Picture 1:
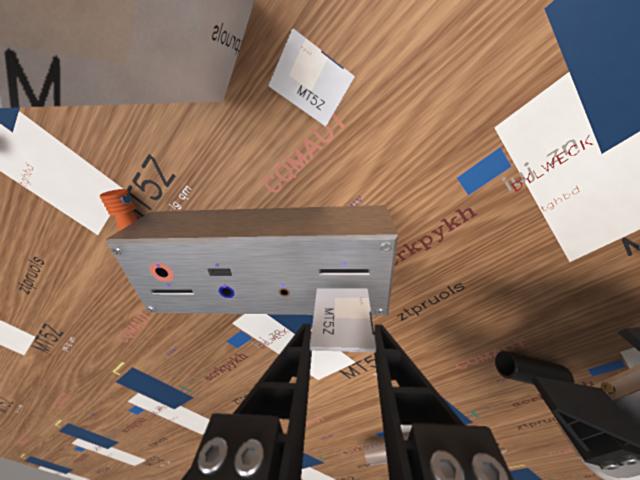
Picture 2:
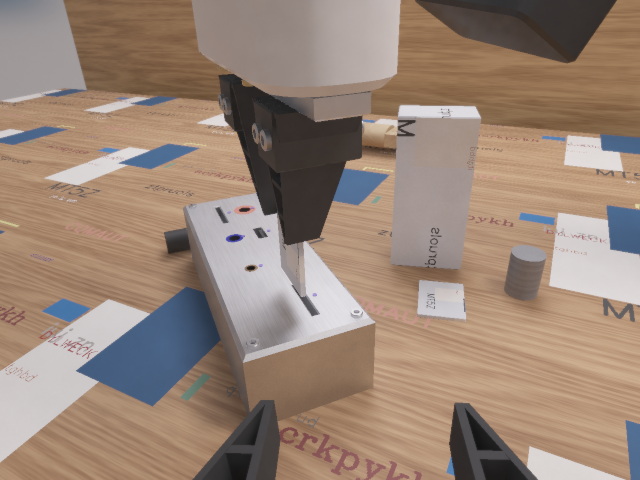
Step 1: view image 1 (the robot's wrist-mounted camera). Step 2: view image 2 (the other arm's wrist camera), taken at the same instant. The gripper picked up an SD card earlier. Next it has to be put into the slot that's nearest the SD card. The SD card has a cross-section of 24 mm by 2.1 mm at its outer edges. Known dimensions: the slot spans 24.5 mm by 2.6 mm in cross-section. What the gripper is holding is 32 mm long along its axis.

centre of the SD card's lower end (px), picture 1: (342, 289)
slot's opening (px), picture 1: (344, 271)
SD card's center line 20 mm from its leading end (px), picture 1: (342, 323)
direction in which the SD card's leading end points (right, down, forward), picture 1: [0.07, -0.51, 0.86]
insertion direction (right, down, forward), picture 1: [0.07, -0.51, 0.86]
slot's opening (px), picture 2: (304, 298)
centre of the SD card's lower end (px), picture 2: (293, 281)
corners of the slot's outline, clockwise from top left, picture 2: (291, 283), (297, 282), (318, 313), (312, 315)
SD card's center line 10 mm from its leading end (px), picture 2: (291, 260)
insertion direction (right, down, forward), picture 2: [0.03, 0.88, 0.48]
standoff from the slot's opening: 0.9 cm
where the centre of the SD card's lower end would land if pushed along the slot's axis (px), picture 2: (294, 298)
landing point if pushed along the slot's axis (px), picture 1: (341, 278)
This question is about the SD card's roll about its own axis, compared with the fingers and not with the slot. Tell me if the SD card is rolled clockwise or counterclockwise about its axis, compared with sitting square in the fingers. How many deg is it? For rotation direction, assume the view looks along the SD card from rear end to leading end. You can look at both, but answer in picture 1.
0°
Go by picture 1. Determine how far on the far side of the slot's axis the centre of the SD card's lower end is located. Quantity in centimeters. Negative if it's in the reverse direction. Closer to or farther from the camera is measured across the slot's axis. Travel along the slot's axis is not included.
0.4
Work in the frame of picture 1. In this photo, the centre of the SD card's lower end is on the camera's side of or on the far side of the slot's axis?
far side
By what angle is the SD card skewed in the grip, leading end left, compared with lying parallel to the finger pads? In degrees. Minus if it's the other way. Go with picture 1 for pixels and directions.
0
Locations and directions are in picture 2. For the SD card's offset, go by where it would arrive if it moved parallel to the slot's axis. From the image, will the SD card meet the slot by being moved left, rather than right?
No
